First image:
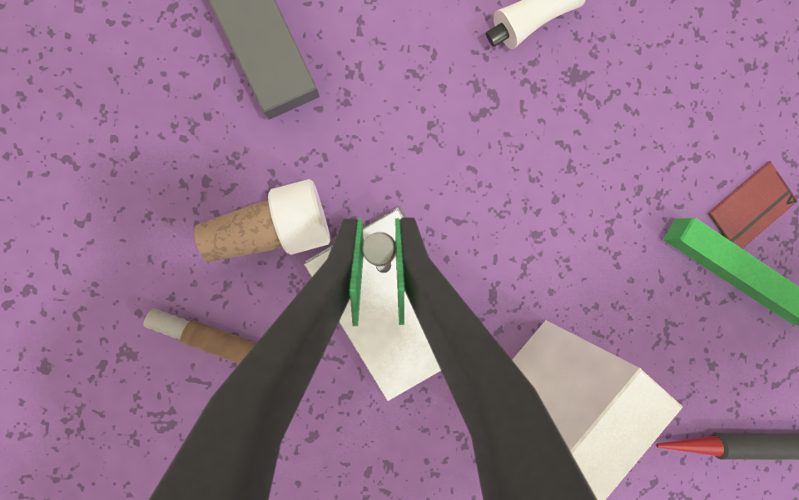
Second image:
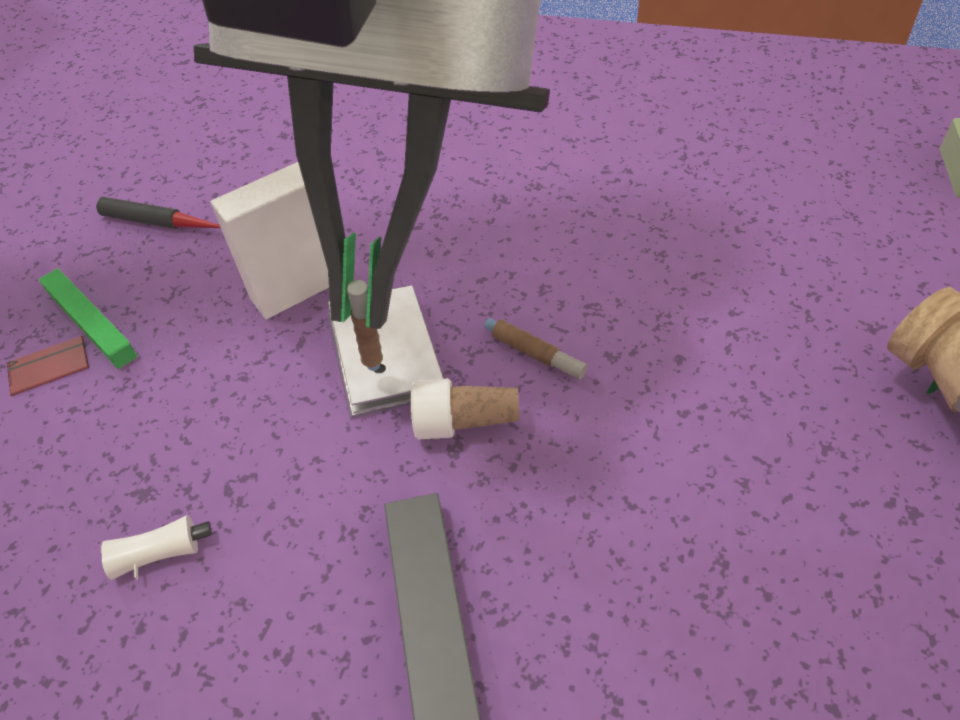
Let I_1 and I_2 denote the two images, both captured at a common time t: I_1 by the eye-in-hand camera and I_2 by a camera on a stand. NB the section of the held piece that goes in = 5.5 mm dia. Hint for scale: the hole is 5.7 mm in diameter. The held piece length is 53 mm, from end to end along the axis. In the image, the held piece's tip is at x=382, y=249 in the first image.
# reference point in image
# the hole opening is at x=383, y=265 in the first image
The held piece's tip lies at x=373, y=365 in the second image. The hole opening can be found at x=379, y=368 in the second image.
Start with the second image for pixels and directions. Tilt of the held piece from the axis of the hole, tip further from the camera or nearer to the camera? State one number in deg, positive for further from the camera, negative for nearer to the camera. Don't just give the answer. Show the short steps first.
Tip at x=373, y=365
50 mm back along its center line: x=358, y=291
If it were straight, that would be at x=360, y=281
The difference has a component of 9.1 px nearer to the camera
At about 1.84 px/mm, that's 9.1 / 1.84 = 4.9 mm
Its tail end leans asin(4.9 / 50) = 6° that way, so its tip points further from the camera
Answer: +6
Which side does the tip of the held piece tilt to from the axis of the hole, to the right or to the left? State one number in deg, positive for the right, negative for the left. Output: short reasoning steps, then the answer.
Tip at x=373, y=365
50 mm back along its center line: x=358, y=291
If it were straight, that would be at x=360, y=281
The difference has a component of 3.9 px to the left
At about 2.66 px/mm, that's 3.9 / 2.66 = 1.5 mm
Its tail end leans asin(1.5 / 50) = 2° that way, so its tip points to the right
Answer: +2
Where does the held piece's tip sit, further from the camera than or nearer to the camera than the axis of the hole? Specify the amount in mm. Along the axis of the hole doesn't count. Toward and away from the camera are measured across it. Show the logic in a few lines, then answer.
Tip at x=373, y=365, hole at x=379, y=368
Gap along the axis ≈ 10.0 mm
Pushed straight in, it lands at x=375, y=380
Its miss has a component of 11.3 px nearer to the camera
Scale that way ≈ 1.74 px/mm
Offset = 11.3 / 1.74 = 6.5 mm
Answer: Nearer, 6.5 mm
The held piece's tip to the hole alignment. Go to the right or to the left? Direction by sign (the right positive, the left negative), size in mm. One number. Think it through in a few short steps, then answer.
Tip at x=373, y=365, hole at x=379, y=368
Gap along the axis ≈ 10.0 mm
Pushed straight in, it lands at x=375, y=380
Its miss has a component of 5.4 px to the left
Scale that way ≈ 2.28 px/mm
Offset = 5.4 / 2.28 = 2.4 mm
Answer: +2.4
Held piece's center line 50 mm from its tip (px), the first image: x=378, y=248
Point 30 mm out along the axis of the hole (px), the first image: x=383, y=277
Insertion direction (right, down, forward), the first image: [-0.04, -0.10, 0.99]
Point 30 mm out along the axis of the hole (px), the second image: x=372, y=322
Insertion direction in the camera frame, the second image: [0.00, 0.64, 0.77]
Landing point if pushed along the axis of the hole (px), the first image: x=382, y=247
